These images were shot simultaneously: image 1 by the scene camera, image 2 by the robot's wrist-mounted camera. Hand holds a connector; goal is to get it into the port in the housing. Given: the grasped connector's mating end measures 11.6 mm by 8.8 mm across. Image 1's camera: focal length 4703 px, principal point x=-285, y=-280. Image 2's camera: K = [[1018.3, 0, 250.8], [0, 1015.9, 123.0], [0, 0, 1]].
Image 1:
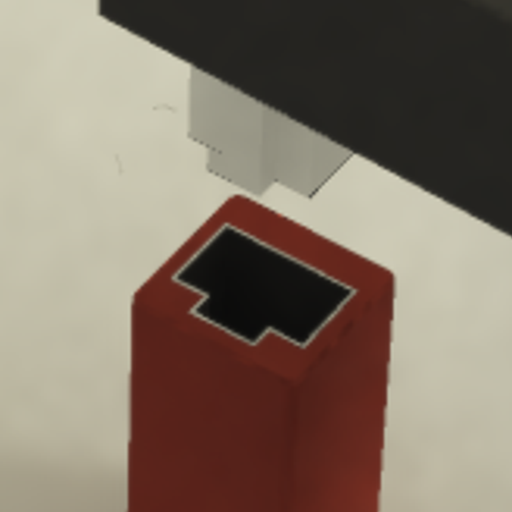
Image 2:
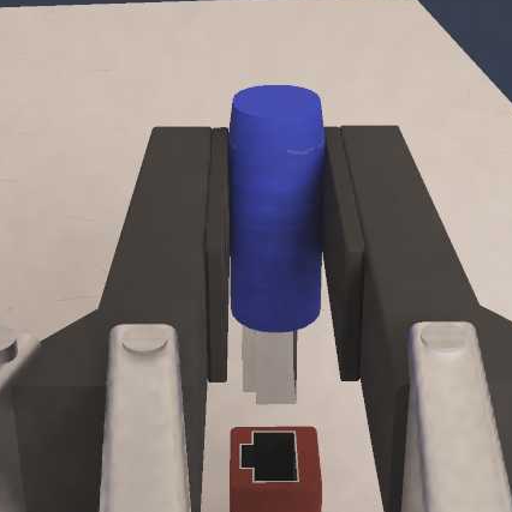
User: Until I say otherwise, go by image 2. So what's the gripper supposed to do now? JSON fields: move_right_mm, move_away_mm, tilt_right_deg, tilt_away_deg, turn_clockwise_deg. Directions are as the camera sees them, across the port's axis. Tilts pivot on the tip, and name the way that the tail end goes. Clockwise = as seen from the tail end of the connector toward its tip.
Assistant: {"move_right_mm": 0.0, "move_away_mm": 0.1, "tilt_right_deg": 0, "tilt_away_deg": 0, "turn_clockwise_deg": 0}
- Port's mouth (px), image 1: x=264, y=285
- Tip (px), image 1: x=271, y=146
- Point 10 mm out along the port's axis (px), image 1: x=268, y=197
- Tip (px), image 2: x=275, y=383
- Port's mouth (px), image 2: x=274, y=456
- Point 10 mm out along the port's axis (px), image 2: x=274, y=410
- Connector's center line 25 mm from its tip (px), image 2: x=275, y=255
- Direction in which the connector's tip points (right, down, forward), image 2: [0.00, 0.92, 0.39]
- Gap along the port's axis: 16 mm
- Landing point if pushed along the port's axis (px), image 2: x=274, y=456
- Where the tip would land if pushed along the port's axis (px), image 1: x=264, y=285
